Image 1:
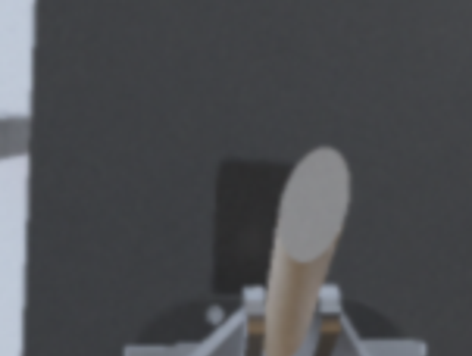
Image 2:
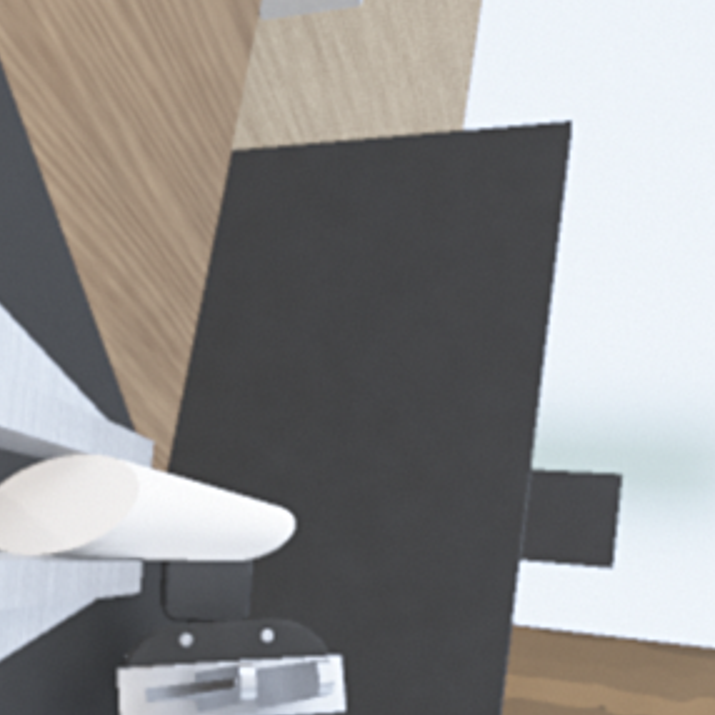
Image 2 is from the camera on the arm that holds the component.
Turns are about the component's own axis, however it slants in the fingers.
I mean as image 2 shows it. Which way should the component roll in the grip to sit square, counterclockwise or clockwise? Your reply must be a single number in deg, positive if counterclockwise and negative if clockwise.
-19.6
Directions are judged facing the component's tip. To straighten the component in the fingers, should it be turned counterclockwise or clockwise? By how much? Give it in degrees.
counterclockwise, 19.6°
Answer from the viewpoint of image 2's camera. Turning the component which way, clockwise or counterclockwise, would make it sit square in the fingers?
clockwise
